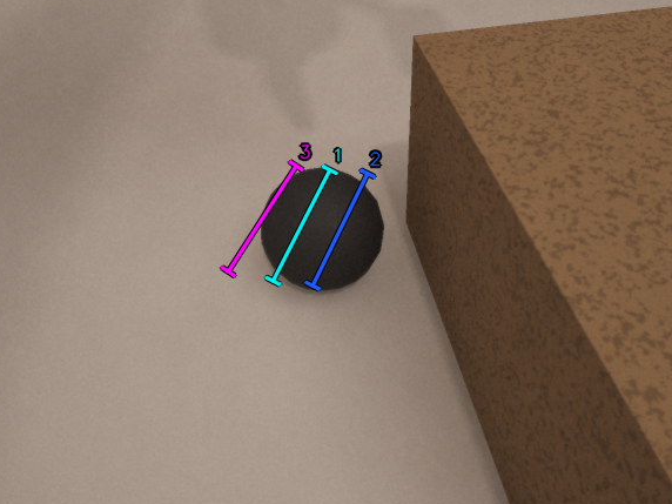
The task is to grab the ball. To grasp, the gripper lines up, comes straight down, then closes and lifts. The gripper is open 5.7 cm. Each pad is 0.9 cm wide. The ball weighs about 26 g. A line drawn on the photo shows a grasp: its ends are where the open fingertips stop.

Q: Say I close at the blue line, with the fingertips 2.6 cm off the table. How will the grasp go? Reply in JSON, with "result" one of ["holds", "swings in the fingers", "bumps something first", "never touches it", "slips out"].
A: {"result": "holds"}
